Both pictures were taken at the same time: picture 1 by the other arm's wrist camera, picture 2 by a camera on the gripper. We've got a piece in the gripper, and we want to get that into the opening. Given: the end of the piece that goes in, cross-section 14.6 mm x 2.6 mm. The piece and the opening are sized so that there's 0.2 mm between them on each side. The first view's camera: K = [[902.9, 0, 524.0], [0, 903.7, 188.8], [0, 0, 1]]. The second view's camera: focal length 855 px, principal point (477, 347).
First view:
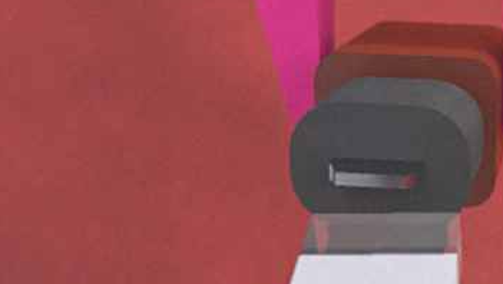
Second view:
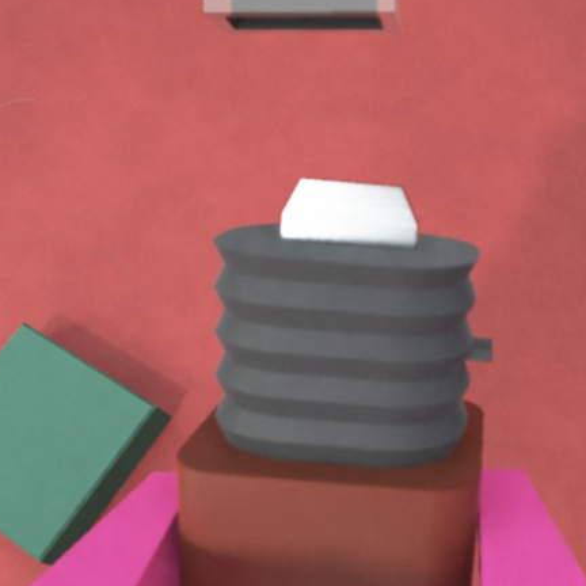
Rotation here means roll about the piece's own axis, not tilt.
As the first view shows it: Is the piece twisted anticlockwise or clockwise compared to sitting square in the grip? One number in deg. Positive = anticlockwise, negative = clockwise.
-2.1

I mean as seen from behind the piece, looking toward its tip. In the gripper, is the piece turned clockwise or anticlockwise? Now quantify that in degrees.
anticlockwise, 2.1 degrees

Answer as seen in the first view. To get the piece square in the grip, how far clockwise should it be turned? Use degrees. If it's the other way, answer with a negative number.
-2.1
